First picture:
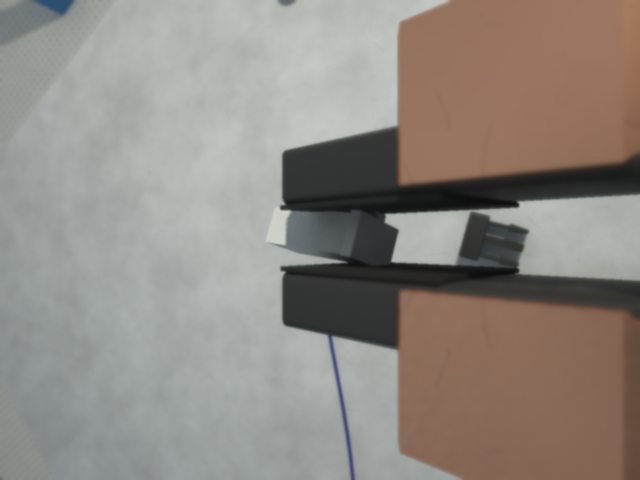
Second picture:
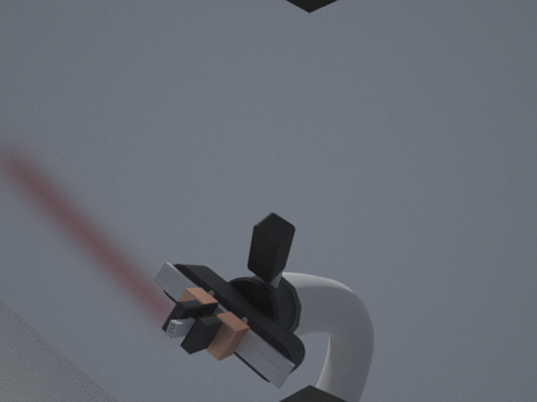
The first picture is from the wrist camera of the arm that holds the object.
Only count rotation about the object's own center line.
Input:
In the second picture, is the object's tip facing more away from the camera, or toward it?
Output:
toward
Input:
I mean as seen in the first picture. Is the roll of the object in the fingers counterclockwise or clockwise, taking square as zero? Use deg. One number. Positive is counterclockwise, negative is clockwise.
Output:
-16
